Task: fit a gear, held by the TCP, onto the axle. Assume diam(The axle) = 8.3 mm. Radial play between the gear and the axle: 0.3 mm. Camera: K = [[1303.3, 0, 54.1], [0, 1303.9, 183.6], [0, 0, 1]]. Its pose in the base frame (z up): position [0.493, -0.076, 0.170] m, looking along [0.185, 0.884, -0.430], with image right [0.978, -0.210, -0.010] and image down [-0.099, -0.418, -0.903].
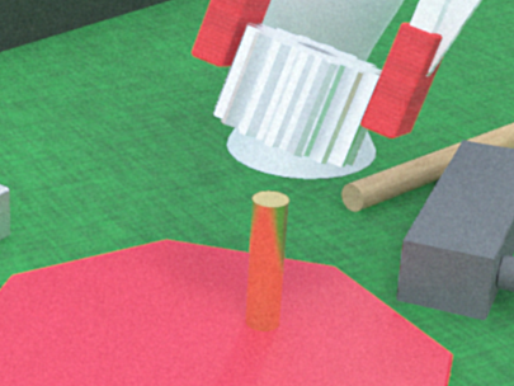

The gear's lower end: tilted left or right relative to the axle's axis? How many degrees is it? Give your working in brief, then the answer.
Lower end at [282, 137]
20 mm back along its center line: [317, 50]
If it were straight, that would be at [289, 49]
The difference has a component of 28.6 px right
At about 4.81 px/mm, that's 28.6 / 4.81 = 5.9 mm
Its tail end leans asin(5.9 / 20) = 17° that way, so its lower end points left
Answer: left, 17°
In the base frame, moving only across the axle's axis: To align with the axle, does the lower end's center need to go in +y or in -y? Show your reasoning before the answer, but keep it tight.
Move right ≈ -1.7 mm, along [0.92, -0.38, 0.00]
Move away from the camera ≈ 11.3 mm, along [0.38, 0.92, 0.00]
y: -1.7 × -0.38 + 11.3 × 0.92 = 11.0 mm
Answer: +y
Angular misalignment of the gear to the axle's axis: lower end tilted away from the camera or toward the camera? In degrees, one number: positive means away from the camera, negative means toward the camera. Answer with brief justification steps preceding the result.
If it were straight, the gear would be seen about 67° from end-on
It's seen about 80° from end-on
Its tail end leans 80 - 67 = 13° away from the camera, so its lower end points toward the camera
Answer: -13
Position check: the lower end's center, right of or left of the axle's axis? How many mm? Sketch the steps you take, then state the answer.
Lower end at [282, 137], axle at [270, 199]
Gap along the axis ≈ 20.6 mm
Pushed straight on, it lands at [276, 221]
Its miss has a component of 7.6 px right
Scale that way ≈ 4.46 px/mm
Offset = 7.6 / 4.46 = 1.7 mm
Answer: right, 1.7 mm
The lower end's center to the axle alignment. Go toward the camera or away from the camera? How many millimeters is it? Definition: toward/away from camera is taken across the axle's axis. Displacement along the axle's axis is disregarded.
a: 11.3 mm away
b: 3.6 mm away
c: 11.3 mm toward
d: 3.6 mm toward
a
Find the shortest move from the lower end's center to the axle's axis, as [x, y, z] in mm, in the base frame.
[2.7, 11.1, 0.0]
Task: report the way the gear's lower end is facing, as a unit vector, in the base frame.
[-0.36, -0.08, -0.93]
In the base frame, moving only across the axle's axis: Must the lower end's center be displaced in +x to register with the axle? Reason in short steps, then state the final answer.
Move right ≈ -1.7 mm, along [0.92, -0.38, 0.00]
Move away from the camera ≈ 11.3 mm, along [0.38, 0.92, 0.00]
x: -1.7 × 0.92 + 11.3 × 0.38 = 2.7 mm
Answer: yes
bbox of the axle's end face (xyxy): [252, 191, 288, 207]
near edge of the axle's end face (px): [270, 207]
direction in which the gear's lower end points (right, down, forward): [-0.32, 0.91, 0.26]
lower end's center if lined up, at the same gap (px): [276, 116]
